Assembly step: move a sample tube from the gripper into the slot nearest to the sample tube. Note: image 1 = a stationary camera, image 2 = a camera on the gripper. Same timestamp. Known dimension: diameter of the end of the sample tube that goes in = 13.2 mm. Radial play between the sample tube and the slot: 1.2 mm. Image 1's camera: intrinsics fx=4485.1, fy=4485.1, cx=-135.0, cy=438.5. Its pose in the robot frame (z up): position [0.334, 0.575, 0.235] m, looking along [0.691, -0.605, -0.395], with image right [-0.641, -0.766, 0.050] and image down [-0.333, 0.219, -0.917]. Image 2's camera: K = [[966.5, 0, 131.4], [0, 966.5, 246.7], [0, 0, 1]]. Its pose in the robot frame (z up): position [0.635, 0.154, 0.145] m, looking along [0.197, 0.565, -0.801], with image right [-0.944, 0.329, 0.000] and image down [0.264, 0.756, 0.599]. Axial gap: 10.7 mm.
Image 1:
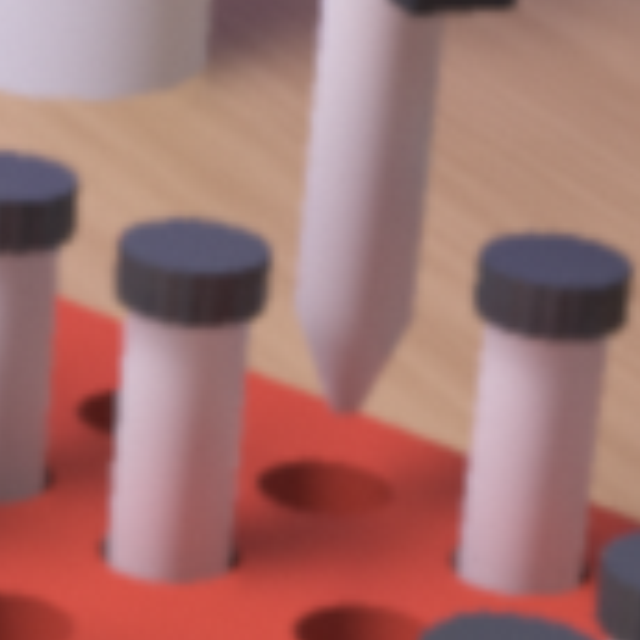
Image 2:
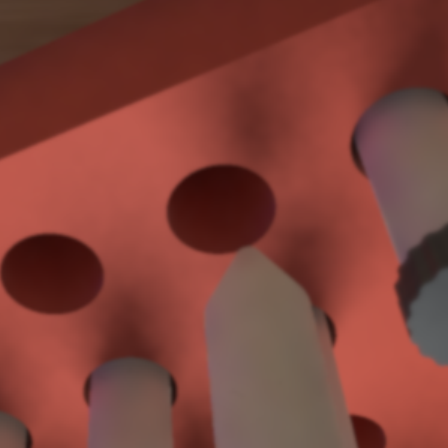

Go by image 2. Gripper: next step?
Move the sample tube 2.8 mm left. Then push it straight in.
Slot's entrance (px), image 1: [324, 487]
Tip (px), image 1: [344, 410]
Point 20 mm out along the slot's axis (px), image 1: [340, 323]
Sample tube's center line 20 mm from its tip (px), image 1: [361, 242]
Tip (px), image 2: [248, 256]
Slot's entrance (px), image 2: [221, 210]
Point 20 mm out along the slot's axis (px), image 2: [232, 301]
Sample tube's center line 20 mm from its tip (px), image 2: [265, 361]
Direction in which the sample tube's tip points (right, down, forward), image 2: [0.00, -0.60, 0.80]
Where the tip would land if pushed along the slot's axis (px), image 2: [241, 210]
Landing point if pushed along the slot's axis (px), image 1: [335, 497]
